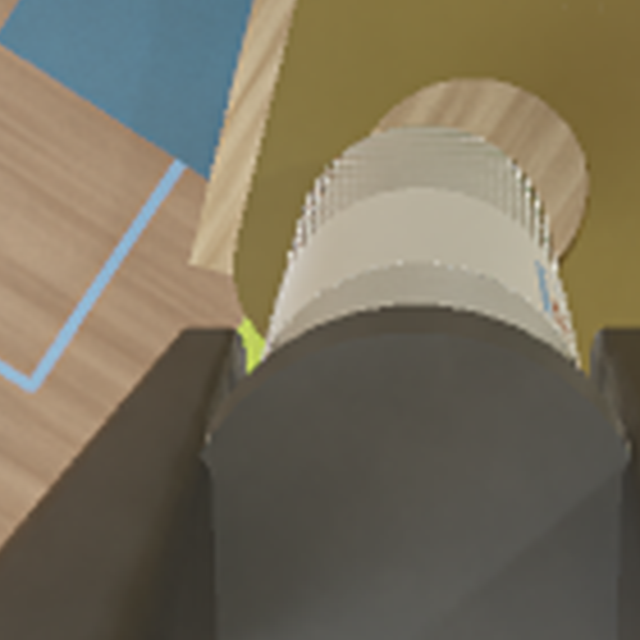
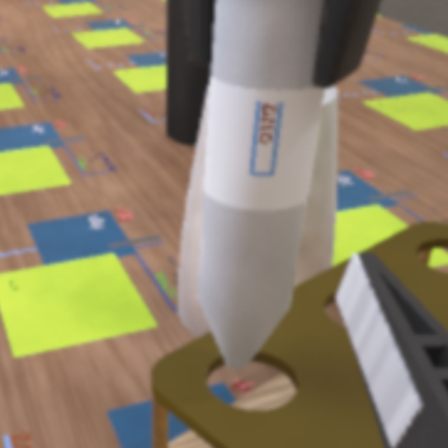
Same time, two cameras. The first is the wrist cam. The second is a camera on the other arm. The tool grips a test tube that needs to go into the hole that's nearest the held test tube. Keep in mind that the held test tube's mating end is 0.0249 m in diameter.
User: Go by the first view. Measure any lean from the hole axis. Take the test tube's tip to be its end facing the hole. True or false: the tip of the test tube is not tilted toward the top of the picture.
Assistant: True

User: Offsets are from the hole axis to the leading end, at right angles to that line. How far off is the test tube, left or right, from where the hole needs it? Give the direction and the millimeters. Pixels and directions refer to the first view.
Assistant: 5.2 mm left

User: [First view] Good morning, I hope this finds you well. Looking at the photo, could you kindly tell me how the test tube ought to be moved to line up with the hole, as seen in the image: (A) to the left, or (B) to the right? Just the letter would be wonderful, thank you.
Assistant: B
